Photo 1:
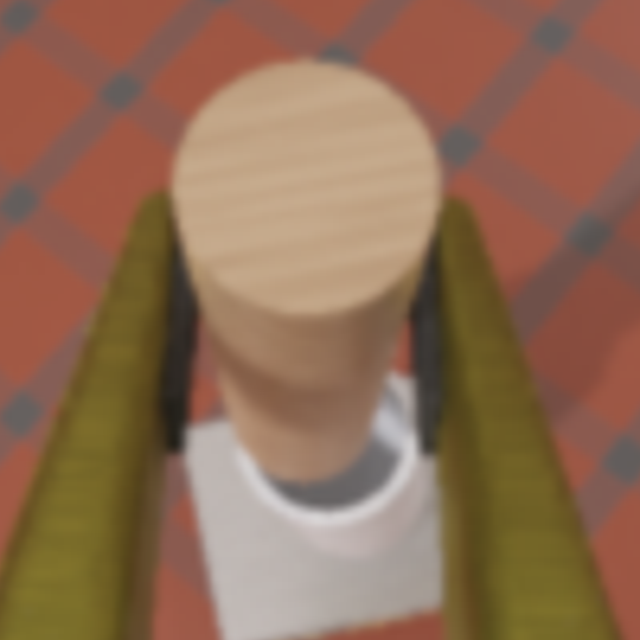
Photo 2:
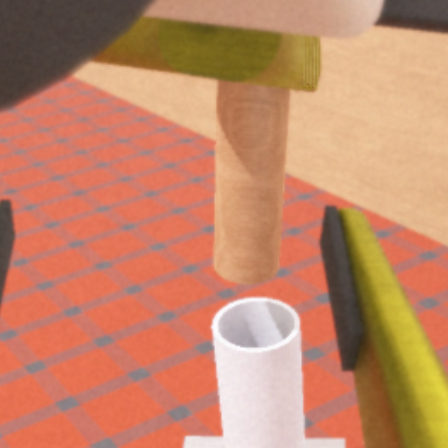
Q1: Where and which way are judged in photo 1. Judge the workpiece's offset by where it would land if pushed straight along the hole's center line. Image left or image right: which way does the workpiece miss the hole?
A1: Image left
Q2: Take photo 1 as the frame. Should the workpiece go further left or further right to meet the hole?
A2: right
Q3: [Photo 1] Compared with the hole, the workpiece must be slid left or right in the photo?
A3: Right
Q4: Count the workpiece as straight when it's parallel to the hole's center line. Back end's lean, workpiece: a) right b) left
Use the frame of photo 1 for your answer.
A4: a
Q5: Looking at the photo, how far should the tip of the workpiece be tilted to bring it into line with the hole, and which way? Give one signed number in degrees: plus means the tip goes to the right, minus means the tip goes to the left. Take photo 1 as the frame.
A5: 6°
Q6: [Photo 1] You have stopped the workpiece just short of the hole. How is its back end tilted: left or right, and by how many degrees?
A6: Right, 6°
